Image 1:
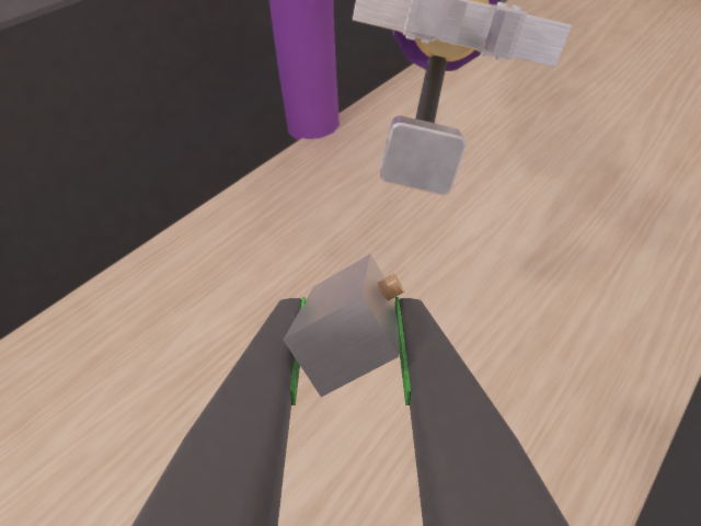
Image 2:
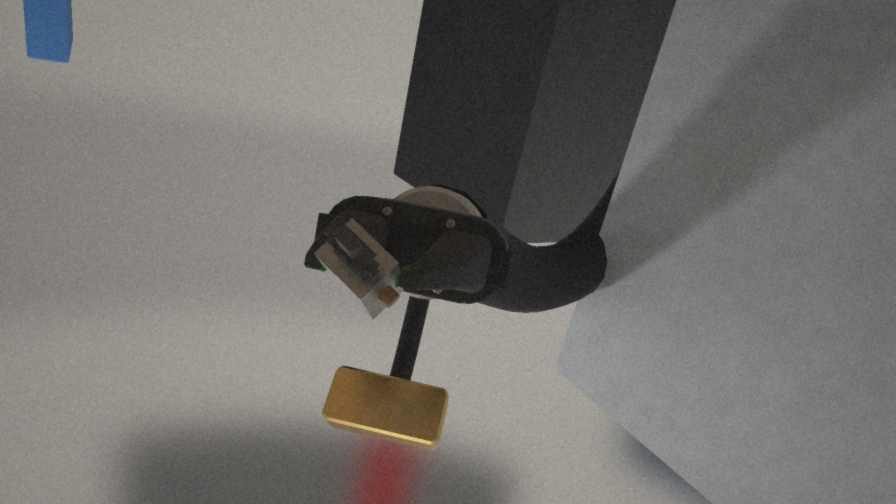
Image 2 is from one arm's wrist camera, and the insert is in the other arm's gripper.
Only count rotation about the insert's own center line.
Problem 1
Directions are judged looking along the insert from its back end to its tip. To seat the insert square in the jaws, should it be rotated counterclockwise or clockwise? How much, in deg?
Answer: clockwise, 31°
